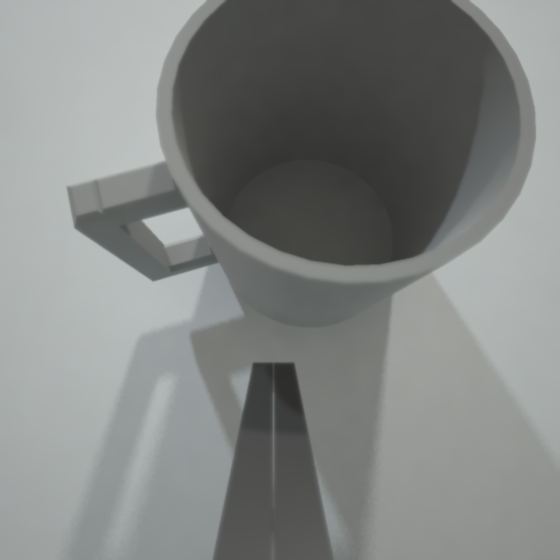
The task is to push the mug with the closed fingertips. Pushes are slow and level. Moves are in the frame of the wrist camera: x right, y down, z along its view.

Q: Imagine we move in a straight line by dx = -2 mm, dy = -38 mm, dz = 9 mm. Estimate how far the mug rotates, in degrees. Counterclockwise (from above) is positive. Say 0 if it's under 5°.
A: -6
